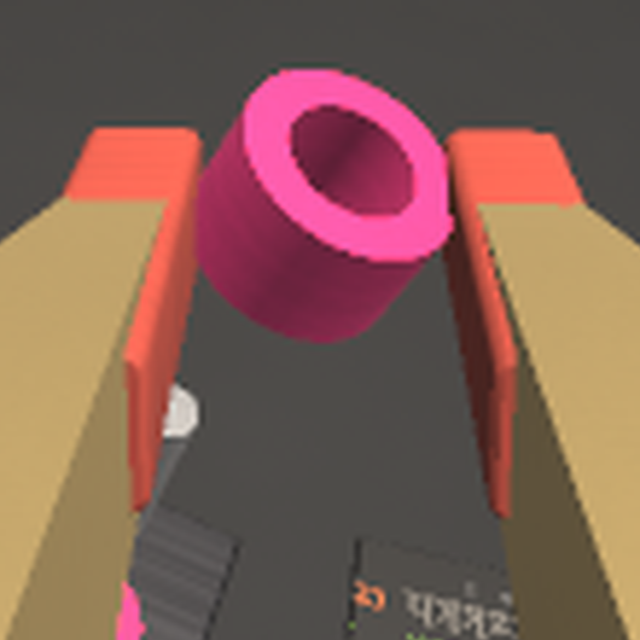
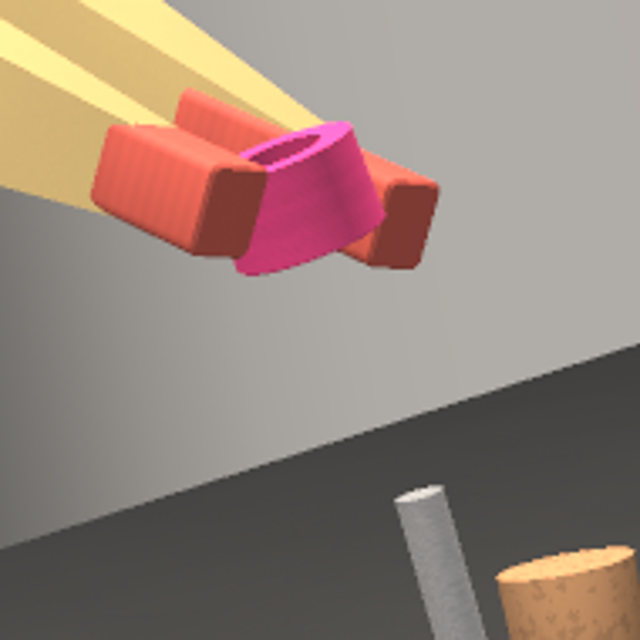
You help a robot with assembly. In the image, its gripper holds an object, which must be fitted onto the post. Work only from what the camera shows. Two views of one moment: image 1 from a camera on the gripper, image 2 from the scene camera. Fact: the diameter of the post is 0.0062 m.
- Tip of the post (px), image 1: [170, 410]
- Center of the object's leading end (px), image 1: [289, 246]
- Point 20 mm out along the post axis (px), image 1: [224, 299]
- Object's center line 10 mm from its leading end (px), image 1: [340, 177]
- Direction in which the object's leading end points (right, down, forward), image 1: [-0.43, 0.66, 0.62]
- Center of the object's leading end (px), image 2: [311, 244]
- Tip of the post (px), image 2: [419, 494]
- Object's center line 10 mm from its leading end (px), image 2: [283, 170]
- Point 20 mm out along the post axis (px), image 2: [375, 342]
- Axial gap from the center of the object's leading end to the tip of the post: 34.0 mm
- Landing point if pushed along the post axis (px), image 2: [386, 502]
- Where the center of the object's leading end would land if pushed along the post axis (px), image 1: [185, 446]
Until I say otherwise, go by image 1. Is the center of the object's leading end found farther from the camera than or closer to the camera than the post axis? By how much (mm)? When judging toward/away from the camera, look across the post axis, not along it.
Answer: Closer, 3.1 mm
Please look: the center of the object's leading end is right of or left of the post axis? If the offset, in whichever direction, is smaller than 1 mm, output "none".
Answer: Right
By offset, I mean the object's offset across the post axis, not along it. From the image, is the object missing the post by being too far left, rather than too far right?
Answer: No
